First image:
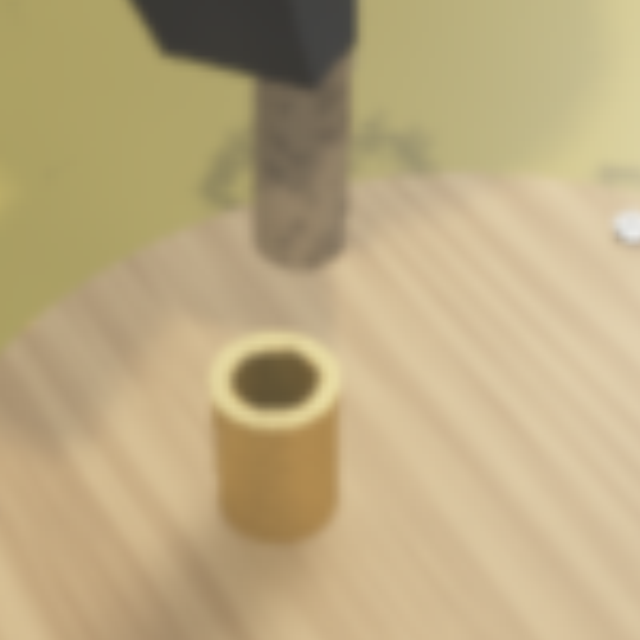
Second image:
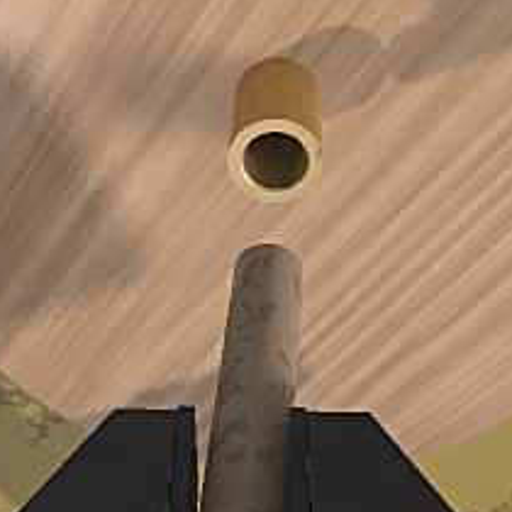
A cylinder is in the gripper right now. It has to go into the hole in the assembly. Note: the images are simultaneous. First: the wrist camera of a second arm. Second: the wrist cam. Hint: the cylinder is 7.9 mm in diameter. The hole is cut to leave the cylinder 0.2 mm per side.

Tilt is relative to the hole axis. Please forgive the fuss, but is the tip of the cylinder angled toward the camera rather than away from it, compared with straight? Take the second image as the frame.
Yes

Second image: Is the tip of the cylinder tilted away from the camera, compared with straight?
No

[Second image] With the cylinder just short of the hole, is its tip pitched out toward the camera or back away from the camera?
Out toward the camera

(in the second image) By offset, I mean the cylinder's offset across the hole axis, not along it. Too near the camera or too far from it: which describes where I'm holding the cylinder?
Too far from it.

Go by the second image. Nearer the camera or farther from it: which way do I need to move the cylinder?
Nearer the camera.

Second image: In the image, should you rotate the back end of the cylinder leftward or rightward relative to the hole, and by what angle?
Rightward, 2°

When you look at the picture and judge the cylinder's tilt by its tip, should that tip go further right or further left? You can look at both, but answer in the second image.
The tip should go further left.

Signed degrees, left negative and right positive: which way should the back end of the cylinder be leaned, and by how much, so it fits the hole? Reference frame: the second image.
+2°
